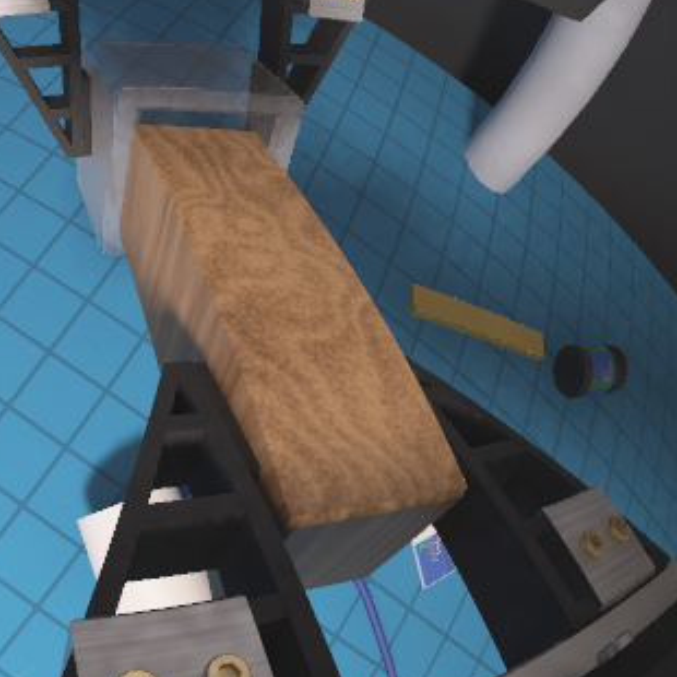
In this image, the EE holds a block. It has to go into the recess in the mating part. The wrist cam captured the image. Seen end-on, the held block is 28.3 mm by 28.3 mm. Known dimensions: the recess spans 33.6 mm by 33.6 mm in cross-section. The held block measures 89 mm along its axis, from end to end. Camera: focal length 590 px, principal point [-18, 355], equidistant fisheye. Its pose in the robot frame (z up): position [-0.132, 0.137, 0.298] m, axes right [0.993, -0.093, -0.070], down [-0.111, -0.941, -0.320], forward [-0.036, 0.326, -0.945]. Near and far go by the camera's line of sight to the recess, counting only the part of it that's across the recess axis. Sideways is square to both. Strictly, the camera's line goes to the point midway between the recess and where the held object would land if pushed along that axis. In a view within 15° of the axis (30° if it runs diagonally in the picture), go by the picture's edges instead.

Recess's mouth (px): [201, 178]
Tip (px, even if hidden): [184, 180]
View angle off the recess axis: 38°
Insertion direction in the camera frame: [-0.06, -0.75, 0.66]
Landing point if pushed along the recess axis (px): [180, 174]

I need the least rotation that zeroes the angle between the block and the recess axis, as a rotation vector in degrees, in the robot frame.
[0, 1, 2]

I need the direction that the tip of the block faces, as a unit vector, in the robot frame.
[0.04, 0.92, -0.38]

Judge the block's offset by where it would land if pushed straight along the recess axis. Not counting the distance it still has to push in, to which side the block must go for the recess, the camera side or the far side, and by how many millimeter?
To the far side, 4.3 mm.

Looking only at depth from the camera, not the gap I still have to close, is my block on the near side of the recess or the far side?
It's on the near side.

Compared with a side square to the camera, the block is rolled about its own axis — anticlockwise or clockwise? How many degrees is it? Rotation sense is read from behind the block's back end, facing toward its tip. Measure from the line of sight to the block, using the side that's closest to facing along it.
Clockwise, 34°

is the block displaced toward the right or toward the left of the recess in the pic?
toward the left

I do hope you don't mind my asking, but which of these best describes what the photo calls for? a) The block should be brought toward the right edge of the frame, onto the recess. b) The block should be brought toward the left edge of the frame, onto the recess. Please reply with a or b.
a

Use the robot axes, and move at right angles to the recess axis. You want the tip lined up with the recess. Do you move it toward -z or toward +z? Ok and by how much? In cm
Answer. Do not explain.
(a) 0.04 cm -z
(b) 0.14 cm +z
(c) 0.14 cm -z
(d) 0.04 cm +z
c

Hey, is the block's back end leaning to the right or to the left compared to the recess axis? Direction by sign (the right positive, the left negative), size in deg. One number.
-2

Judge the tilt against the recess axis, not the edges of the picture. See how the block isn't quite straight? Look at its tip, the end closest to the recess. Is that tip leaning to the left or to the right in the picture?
Right

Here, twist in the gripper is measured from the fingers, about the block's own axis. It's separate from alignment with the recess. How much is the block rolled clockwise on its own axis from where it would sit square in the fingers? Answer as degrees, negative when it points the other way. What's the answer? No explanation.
0
